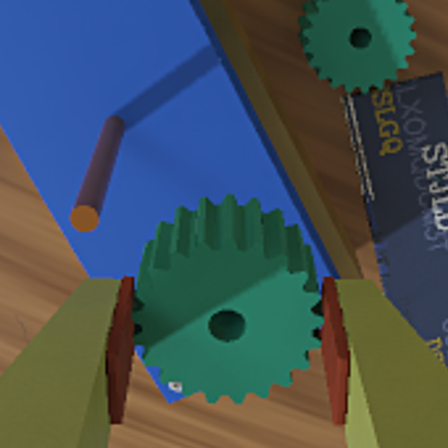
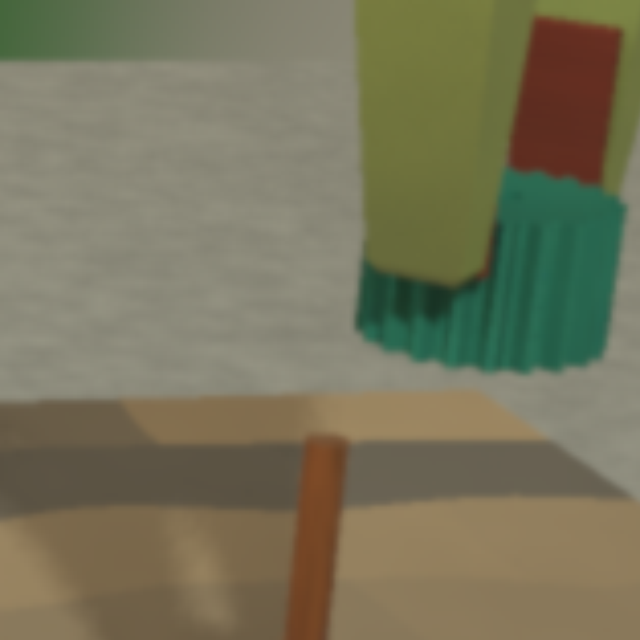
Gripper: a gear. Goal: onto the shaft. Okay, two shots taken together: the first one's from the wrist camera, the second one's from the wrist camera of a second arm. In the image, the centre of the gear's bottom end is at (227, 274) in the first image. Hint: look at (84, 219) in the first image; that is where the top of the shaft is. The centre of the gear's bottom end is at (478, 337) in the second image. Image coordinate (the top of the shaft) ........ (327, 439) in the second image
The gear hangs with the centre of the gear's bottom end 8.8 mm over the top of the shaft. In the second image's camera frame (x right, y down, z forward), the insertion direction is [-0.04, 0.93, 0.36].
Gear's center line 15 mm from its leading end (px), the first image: (227, 316)
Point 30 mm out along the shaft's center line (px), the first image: (60, 295)
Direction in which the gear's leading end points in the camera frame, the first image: [-0.01, -0.21, 0.98]
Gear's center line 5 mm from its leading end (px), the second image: (483, 298)
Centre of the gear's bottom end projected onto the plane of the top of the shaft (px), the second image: (470, 405)
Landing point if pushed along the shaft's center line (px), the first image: (226, 253)

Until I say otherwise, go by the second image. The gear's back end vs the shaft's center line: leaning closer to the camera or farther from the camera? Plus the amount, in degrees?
Closer, 1°

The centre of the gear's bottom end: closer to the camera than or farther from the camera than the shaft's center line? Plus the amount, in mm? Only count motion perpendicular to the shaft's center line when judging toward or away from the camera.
Farther, 21.0 mm

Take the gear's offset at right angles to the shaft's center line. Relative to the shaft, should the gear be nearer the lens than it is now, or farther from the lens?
Nearer
